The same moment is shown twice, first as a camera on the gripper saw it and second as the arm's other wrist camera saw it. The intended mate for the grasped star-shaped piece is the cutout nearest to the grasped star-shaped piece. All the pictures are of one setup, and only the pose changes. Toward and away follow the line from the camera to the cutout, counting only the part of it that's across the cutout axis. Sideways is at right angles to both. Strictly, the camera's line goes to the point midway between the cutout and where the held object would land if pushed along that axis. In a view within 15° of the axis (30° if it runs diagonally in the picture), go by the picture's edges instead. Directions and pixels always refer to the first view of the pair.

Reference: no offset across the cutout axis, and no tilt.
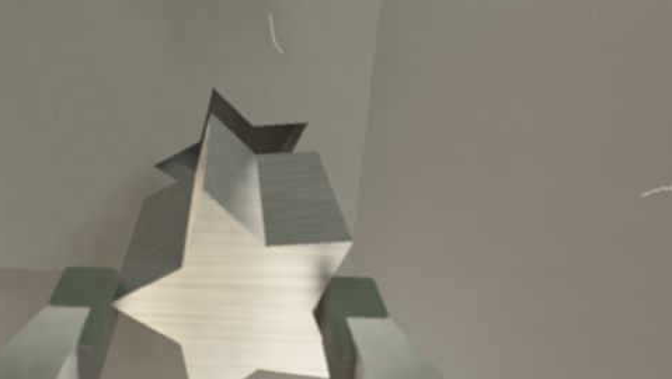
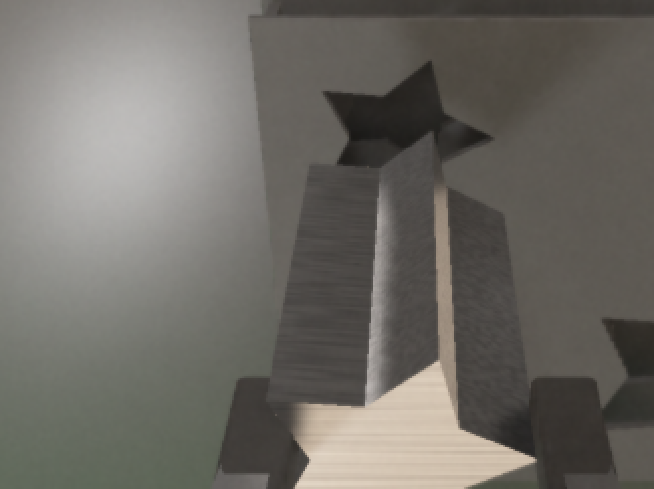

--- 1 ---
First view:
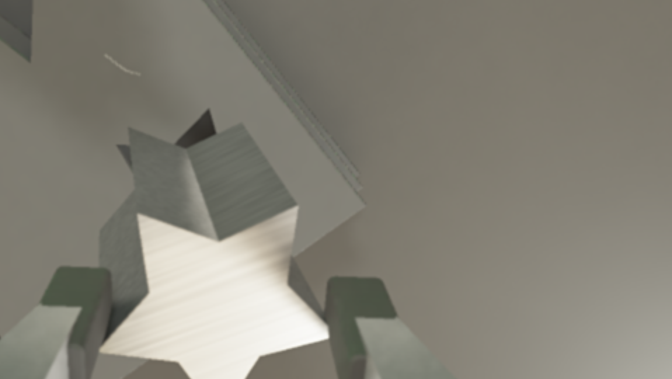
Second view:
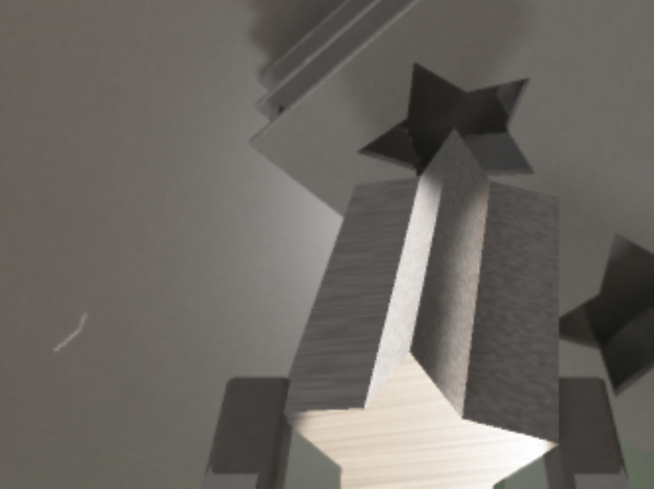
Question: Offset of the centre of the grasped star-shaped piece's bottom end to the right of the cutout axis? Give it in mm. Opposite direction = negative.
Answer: 0.3
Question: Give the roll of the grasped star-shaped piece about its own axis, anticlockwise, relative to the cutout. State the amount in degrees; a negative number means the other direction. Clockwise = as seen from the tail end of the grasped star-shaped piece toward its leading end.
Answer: -22
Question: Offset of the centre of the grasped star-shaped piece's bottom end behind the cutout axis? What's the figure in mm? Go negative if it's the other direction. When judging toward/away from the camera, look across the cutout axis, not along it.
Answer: -5.5
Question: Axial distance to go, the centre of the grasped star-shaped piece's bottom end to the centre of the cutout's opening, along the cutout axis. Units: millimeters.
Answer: 21.3 mm

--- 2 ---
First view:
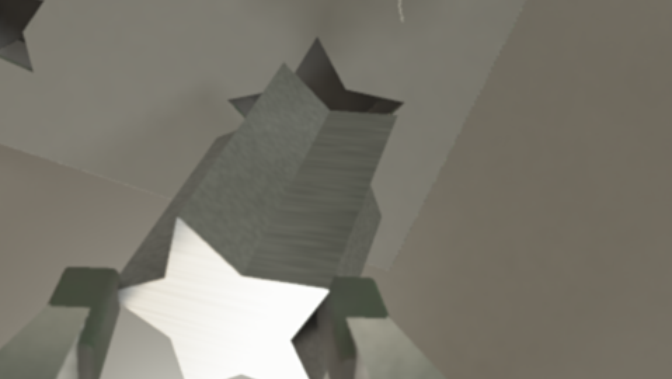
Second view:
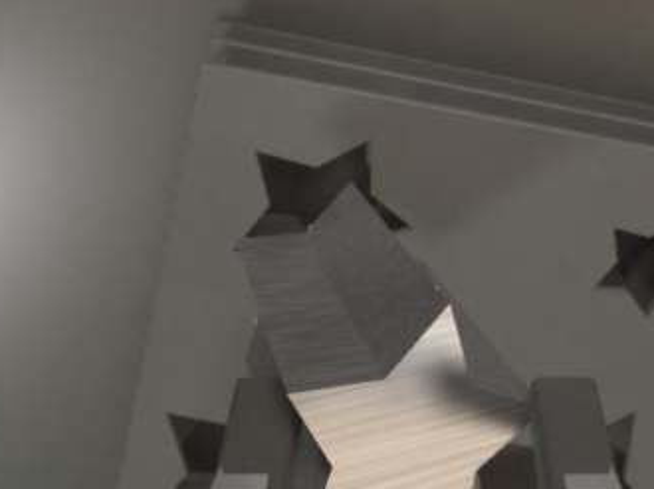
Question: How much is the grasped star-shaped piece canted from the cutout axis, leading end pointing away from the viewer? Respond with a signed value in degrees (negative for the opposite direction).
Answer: -10
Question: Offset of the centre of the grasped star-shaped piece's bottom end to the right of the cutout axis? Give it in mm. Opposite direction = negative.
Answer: -0.4
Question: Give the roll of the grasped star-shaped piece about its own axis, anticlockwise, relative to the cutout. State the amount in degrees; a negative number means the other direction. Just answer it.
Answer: 15
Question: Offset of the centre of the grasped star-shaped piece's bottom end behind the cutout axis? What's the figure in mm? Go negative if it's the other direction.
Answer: -2.5
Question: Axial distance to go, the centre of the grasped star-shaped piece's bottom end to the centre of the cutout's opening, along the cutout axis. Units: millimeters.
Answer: 22.2 mm

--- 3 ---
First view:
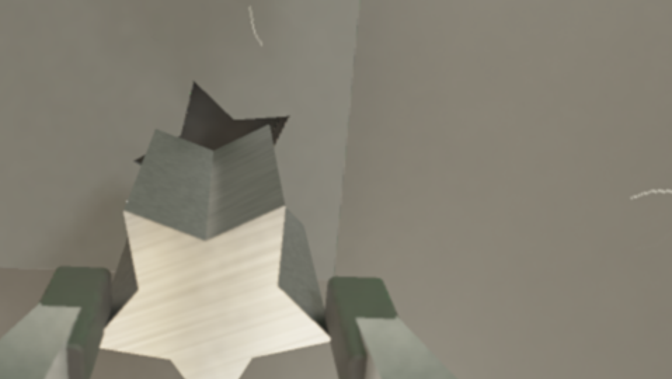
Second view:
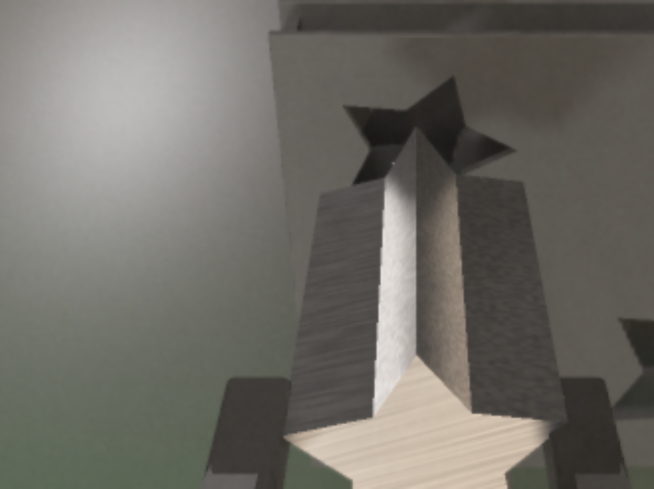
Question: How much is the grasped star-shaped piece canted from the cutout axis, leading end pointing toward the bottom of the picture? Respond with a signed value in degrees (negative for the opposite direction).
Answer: -4
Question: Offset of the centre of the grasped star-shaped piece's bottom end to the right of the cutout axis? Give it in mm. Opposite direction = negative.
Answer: -0.2
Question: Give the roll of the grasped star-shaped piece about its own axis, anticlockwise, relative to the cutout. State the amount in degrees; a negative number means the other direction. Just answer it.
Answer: 22
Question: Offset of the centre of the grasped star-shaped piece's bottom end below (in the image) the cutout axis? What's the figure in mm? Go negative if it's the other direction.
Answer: 3.4
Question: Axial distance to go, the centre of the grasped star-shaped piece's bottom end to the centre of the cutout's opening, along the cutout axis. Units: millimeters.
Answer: 24.7 mm
